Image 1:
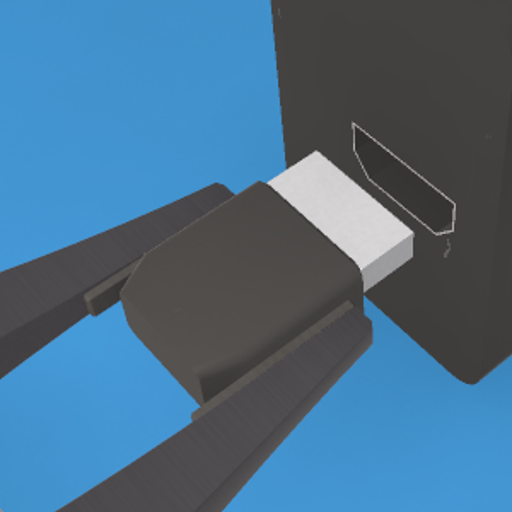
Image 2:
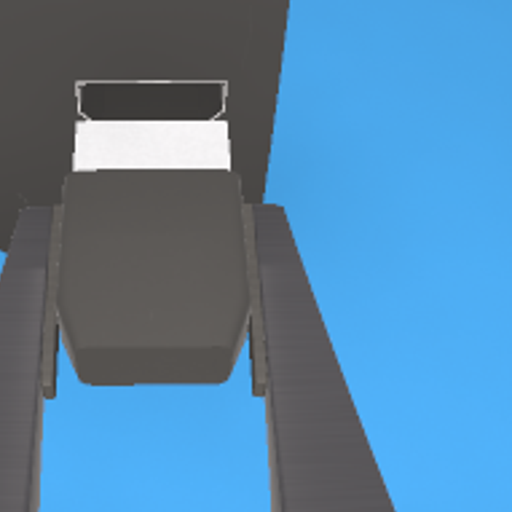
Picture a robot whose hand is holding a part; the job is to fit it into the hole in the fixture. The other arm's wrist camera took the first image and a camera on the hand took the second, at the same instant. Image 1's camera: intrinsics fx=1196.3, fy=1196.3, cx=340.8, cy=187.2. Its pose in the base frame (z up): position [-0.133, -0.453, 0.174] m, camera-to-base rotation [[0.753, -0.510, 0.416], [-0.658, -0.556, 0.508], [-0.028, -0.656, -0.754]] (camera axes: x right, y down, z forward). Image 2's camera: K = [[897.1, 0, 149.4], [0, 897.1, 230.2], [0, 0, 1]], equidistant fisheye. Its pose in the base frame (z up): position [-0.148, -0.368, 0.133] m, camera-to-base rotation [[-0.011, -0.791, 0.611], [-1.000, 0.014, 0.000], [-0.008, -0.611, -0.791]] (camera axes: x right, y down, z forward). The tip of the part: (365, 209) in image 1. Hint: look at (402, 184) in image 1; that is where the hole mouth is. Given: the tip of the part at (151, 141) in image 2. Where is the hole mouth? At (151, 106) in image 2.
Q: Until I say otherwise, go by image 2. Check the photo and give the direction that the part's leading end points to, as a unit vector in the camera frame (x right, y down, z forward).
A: [-0.01, -0.79, 0.61]
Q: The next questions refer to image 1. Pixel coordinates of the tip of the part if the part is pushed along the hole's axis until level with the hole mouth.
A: (402, 184)
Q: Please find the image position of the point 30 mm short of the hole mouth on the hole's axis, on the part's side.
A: (244, 294)
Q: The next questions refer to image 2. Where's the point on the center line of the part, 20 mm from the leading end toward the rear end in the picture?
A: (152, 254)
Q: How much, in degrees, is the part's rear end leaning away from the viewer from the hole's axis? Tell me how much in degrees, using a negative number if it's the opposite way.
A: 0
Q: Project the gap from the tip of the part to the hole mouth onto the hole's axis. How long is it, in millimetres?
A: 7 mm
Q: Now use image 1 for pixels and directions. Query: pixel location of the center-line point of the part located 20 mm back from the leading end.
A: (258, 283)
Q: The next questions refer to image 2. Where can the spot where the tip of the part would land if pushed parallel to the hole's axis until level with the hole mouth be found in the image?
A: (151, 106)
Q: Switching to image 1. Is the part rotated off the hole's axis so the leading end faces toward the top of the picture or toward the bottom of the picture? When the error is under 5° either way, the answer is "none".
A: none
